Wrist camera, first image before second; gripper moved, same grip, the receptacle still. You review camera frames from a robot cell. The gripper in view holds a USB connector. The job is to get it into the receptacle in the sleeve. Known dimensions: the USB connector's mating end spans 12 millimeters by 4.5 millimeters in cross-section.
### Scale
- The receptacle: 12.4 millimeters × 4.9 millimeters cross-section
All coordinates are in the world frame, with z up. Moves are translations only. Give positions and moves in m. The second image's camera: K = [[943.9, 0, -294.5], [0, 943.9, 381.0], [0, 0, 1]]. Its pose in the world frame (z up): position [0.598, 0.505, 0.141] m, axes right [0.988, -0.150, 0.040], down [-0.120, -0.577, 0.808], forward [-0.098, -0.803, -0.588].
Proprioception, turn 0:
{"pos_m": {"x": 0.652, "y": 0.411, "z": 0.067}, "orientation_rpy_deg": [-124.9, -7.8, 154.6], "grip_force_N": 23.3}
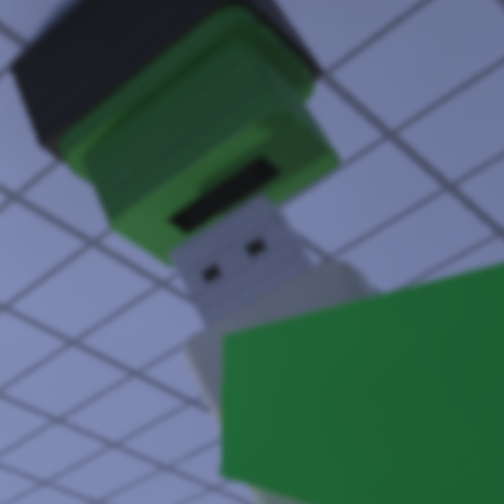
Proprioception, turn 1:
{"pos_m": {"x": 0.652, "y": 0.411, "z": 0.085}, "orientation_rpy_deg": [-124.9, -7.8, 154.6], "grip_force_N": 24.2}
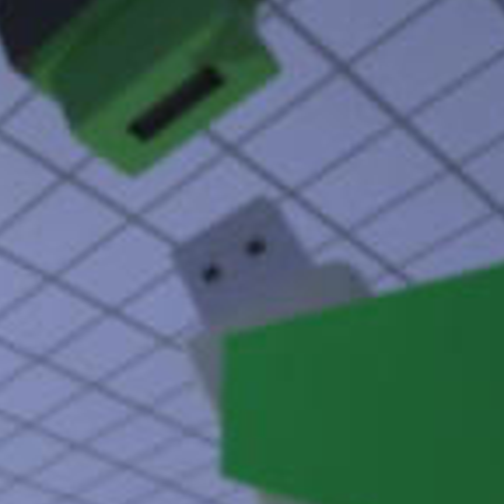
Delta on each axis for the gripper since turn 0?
{"x": 0.000, "y": 0.000, "z": 0.018}
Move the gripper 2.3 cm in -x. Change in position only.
{"x": -0.023, "y": 0.000, "z": 0.000}
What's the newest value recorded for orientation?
[-124.9, -7.8, 154.6]
